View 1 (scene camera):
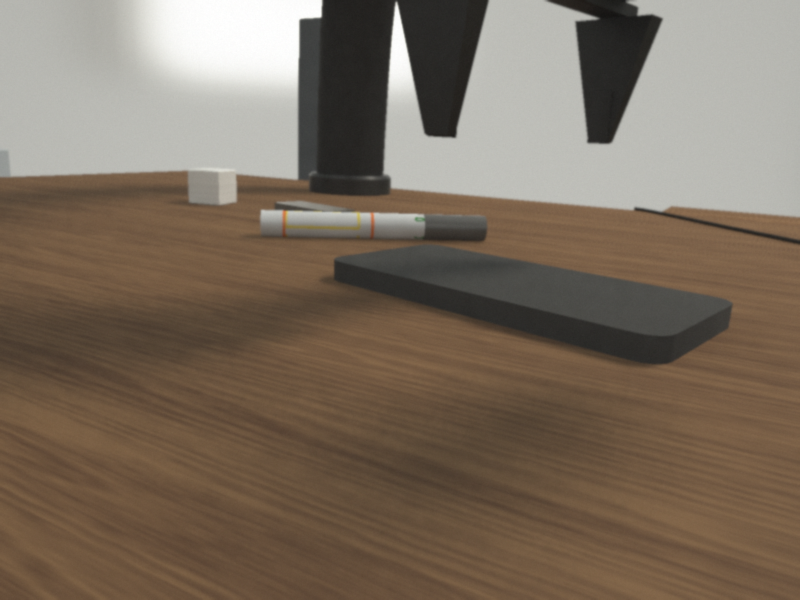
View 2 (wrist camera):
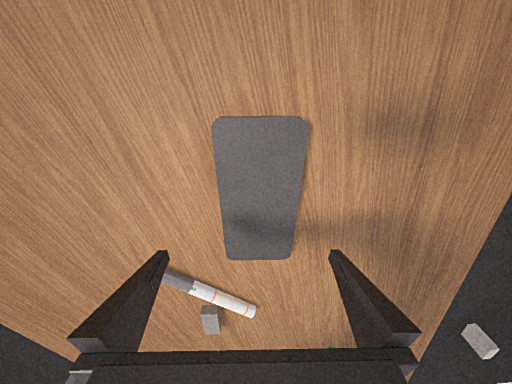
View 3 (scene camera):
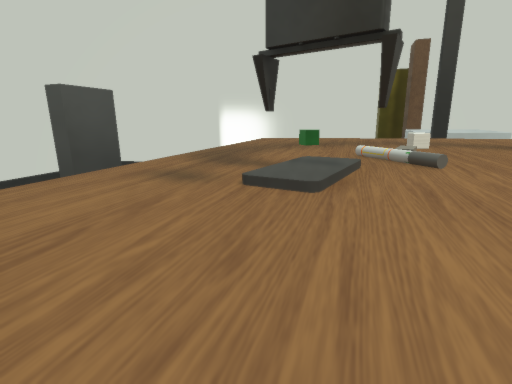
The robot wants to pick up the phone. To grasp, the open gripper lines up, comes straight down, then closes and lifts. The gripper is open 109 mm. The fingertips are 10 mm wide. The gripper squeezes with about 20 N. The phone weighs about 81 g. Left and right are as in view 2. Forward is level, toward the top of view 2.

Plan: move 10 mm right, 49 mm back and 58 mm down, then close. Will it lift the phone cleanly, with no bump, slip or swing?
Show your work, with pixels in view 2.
Open fingertips: (210, 242) and (310, 242)
Their height above the table: 6 mm
Way in: clear.
The fingers overlap it by 3 mm from their tips.
Width at the pads: 72 mm
Once gripped, the pads press on it head-on.
Weight: about 81 g
Center of mass: (259, 202), 51 mm horizontally from the middle of where it's gripped
The pads can hold that.
Answer: Yes.

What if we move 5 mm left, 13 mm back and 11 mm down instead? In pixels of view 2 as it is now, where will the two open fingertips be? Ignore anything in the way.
(172, 254) and (314, 254)

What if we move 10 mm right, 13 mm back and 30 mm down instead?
(197, 236) and (324, 236)

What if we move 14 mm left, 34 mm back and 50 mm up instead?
(119, 375) and (324, 370)

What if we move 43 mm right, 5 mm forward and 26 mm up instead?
(228, 284) and (424, 283)
